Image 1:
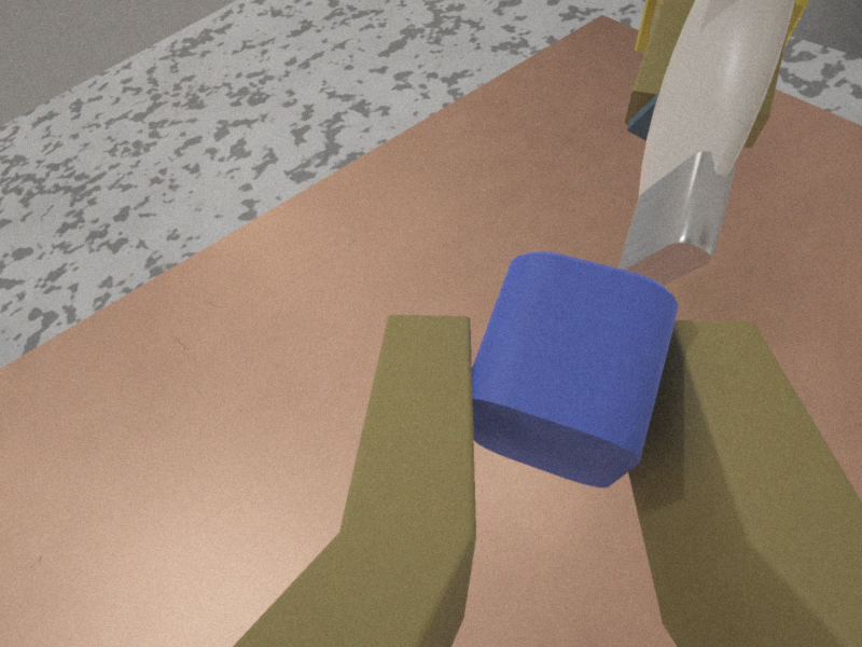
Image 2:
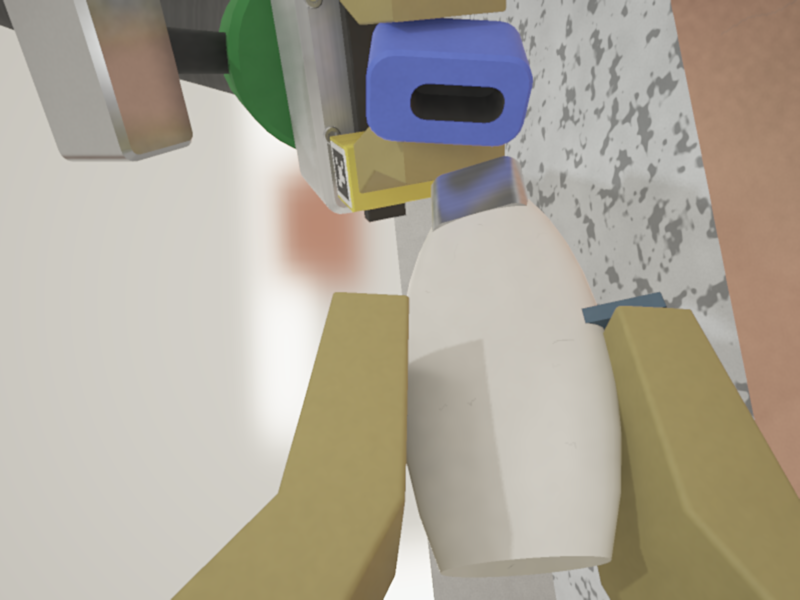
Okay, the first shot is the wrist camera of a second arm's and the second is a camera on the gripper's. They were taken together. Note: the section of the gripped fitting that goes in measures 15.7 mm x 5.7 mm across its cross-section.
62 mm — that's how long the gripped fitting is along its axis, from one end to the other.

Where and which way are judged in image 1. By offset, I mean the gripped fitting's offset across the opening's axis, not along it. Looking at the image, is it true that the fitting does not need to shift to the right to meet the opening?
Yes
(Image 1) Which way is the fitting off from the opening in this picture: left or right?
right
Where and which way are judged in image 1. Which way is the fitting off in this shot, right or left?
It's off to the right.
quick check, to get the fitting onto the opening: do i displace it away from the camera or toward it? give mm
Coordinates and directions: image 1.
toward the camera, 4 mm
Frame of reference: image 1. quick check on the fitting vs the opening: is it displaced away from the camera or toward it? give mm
away from the camera, 4 mm
